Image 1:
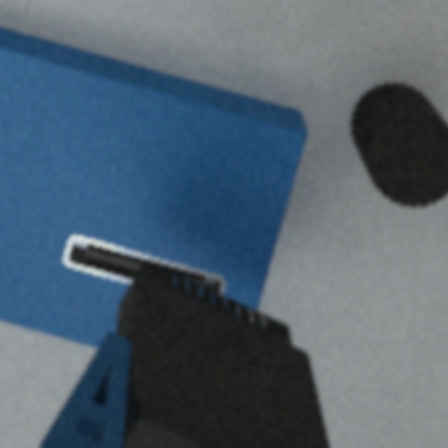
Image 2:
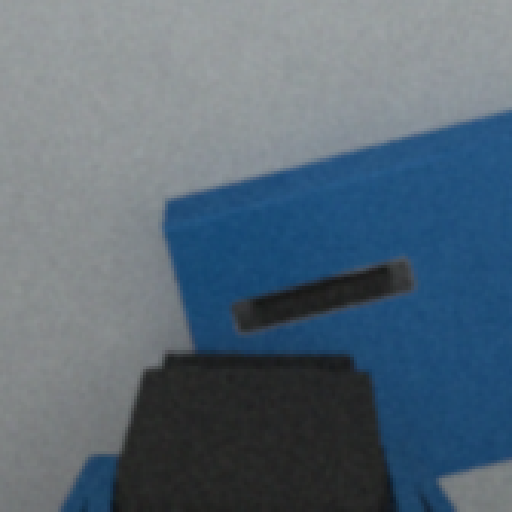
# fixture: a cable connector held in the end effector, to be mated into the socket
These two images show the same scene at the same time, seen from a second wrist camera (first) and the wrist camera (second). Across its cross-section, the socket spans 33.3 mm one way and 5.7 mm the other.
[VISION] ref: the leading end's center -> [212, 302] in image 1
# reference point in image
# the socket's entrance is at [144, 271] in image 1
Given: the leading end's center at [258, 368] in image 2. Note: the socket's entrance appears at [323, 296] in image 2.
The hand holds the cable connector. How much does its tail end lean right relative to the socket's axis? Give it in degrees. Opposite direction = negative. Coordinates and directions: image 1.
2
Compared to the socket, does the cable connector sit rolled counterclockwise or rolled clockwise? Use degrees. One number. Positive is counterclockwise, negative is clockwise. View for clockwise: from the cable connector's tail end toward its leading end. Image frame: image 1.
-12
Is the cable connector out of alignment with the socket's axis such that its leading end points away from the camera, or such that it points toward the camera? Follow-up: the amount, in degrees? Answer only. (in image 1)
Toward, 6°
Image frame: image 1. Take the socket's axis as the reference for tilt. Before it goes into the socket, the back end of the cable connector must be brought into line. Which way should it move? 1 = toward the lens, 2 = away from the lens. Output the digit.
1
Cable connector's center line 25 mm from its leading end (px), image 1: [221, 419]
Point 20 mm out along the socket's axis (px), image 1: [137, 340]
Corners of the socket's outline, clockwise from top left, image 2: [231, 304], [407, 258], [415, 288], [239, 334]
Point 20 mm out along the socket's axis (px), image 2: [338, 372]
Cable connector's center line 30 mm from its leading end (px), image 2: [249, 503]
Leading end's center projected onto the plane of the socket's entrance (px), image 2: [255, 333]
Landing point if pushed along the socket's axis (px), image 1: [211, 273]
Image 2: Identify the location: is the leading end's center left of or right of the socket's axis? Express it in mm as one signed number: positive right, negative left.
-13.1
